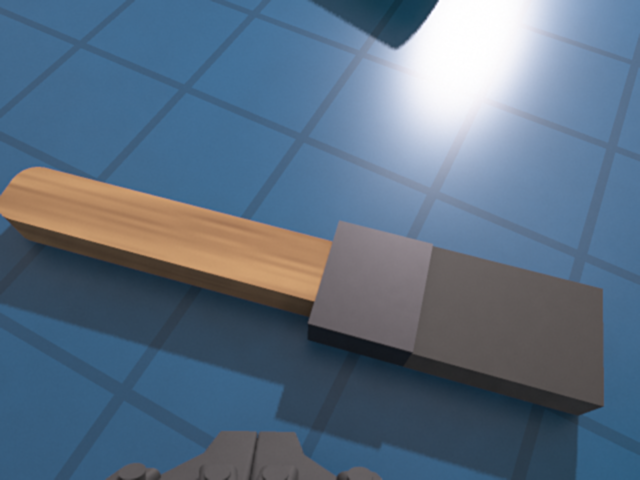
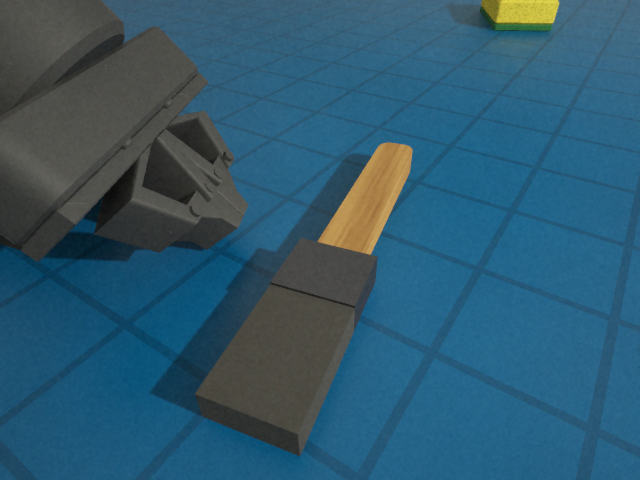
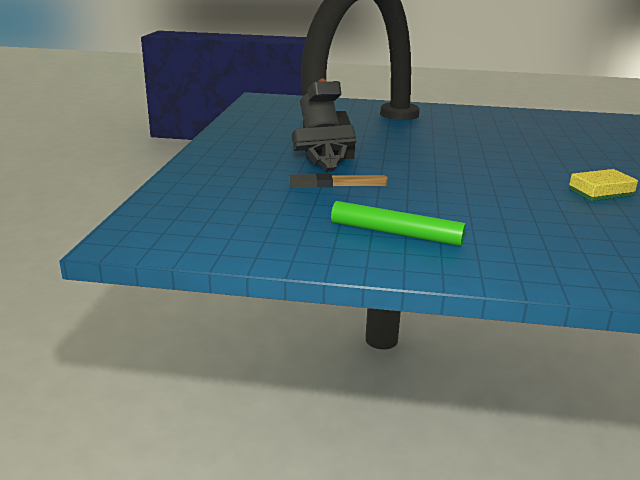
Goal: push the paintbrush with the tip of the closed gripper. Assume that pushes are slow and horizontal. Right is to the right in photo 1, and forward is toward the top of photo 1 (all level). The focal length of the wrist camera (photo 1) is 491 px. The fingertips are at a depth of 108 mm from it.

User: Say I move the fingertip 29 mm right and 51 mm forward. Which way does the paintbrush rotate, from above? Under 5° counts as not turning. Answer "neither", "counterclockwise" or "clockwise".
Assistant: counterclockwise

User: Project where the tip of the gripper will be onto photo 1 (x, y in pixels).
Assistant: (376, 267)
